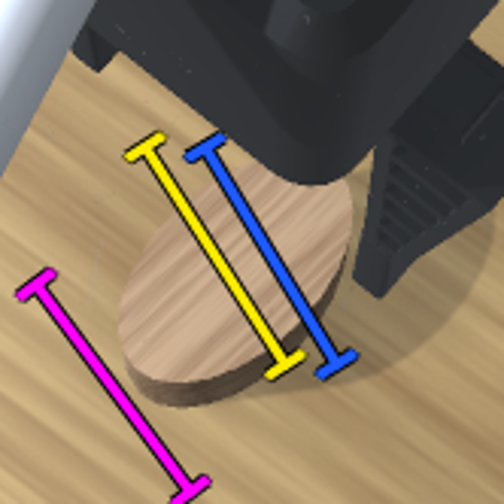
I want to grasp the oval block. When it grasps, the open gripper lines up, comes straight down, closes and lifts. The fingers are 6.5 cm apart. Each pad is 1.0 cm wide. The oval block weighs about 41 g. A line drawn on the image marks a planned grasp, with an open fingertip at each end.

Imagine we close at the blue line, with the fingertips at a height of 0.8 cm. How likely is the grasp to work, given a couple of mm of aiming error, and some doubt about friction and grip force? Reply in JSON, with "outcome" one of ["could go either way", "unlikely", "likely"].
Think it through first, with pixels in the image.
Open fingertips: (205, 147) and (336, 364)
Way in: clear.
The fingers overlap it by 2.4 cm from their tips.
Width at the pads: 3.9 cm
Once gripped, the pads press on it about 10° from head-on.
Weight: about 41 g
Center of mass: (236, 283), 1.2 cm horizontally from the middle of where it's gripped
The pads can hold that.
Answer: {"outcome": "likely"}
